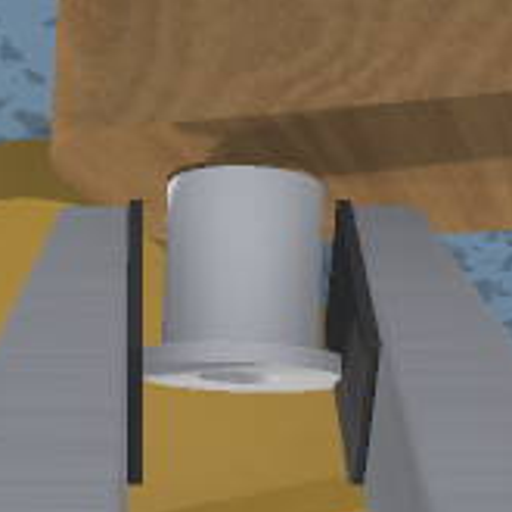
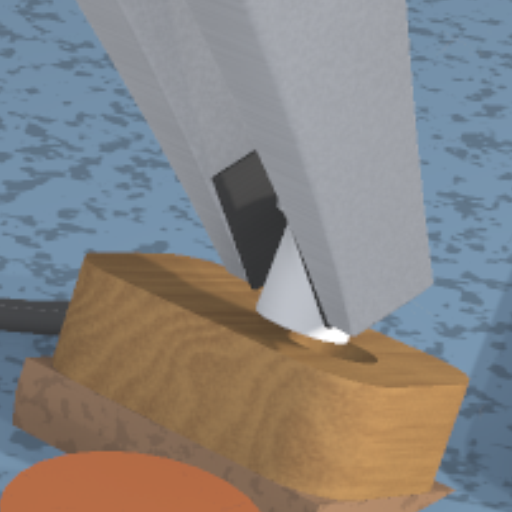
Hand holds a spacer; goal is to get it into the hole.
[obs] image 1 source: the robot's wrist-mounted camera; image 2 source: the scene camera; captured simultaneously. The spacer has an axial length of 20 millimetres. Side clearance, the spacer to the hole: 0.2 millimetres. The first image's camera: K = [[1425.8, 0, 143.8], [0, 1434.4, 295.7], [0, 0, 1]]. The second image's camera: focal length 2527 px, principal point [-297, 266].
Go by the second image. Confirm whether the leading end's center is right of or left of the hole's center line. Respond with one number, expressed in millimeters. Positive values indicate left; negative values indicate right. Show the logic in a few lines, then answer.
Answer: Leading end at [301, 324], hole at [330, 345]
Gap along the axis ≈ 3.0 mm
Pushed straight in, it lands at [296, 340]
Its miss has a component of 34.2 px left
Scale that way ≈ 5.89 px/mm
Offset = 34.2 / 5.89 = 5.8 mm
So: 5.8
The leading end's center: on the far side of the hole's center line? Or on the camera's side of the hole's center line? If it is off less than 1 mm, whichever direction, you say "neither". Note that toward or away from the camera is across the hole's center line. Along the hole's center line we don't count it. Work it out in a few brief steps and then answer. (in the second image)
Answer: The second image: leading end at [301, 324], hole at [330, 345]
The first image: leading end at [245, 187], hole at [241, 183]
Let g be the gap along the axis, d the offset away from the second image's camera, and s the offset to the right in the second image
s ≈ -5.8 mm
In the second image it looks 1.9 mm out along the axis: 0.98 g + 0.2 d = 1.9
In the first image it looks 0.5 mm across the axis (right is positive): 0.71 d - 0.7 s = 0.5
Solving: g = 3.0 mm, d = -5.0 mm
So: camera's side
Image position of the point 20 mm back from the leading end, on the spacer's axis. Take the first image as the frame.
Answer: [239, 375]
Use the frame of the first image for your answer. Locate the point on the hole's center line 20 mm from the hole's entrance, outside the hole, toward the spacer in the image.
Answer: [238, 359]
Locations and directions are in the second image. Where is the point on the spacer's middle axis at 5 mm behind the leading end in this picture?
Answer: [311, 297]
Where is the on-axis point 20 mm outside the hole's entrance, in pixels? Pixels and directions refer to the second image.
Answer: [366, 238]
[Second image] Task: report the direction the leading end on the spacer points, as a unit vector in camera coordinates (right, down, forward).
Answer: [-0.30, 0.93, 0.23]
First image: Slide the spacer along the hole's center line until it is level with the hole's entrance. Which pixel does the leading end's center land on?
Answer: [246, 161]
